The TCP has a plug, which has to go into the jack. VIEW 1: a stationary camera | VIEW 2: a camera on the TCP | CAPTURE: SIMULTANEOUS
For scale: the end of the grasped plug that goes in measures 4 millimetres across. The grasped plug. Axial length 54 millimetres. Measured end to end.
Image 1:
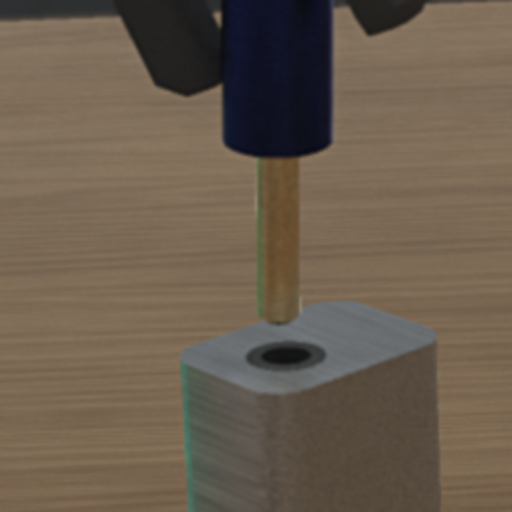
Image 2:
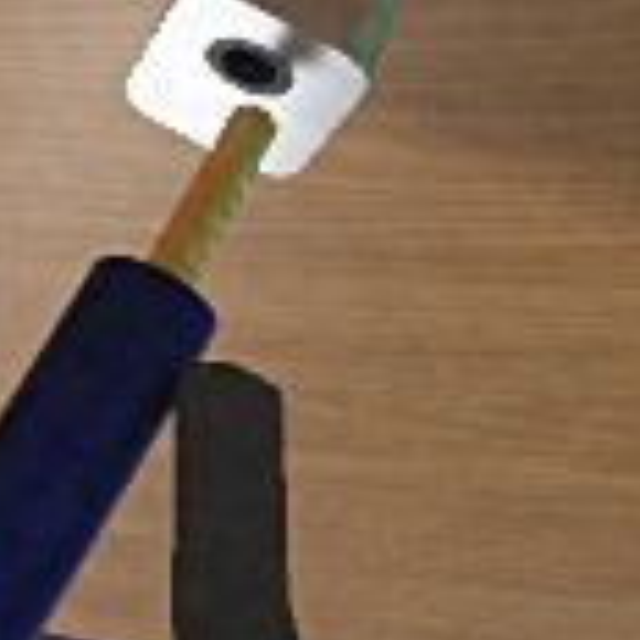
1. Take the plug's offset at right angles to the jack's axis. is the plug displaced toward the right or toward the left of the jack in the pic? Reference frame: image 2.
toward the right
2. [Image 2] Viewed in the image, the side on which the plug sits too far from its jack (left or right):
Right
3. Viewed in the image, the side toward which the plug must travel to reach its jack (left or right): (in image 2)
Left
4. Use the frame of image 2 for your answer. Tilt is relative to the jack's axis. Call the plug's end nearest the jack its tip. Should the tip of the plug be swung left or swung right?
It should be swung left.
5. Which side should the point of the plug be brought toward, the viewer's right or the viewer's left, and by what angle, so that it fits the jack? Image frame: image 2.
The viewer's left, 4°
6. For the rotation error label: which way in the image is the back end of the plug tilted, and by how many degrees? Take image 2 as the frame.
Left, 4°
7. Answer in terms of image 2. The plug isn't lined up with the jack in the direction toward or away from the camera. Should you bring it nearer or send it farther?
Nearer
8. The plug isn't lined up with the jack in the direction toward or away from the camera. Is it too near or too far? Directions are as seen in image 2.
Too far
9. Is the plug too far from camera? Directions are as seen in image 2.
Yes
